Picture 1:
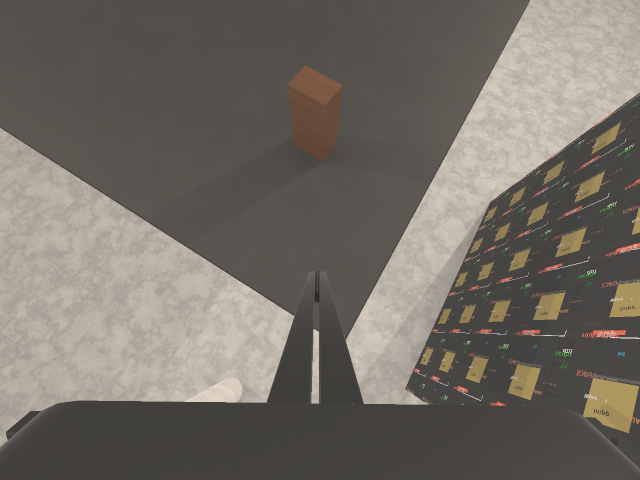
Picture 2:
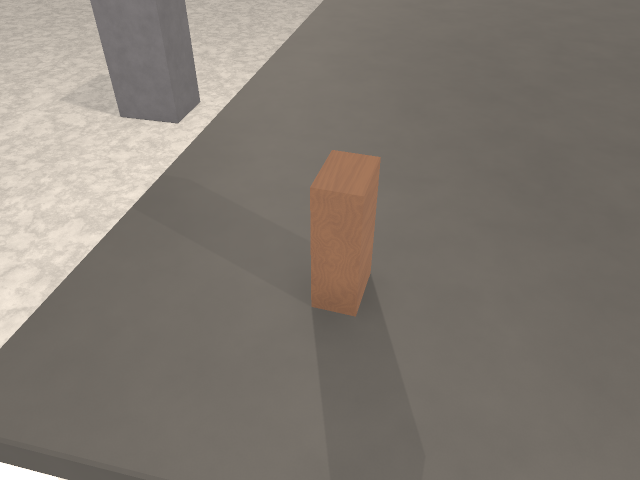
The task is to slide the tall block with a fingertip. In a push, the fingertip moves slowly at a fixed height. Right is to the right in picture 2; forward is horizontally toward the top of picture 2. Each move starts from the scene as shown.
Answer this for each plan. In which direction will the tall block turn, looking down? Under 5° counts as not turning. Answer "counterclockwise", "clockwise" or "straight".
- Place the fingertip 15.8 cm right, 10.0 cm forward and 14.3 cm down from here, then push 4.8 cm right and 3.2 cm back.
clockwise
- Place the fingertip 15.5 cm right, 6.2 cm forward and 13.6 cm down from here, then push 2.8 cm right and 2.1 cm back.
counterclockwise
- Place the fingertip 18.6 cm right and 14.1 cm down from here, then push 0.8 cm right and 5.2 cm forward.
straight
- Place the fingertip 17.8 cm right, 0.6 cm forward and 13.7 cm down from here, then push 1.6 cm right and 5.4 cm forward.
straight
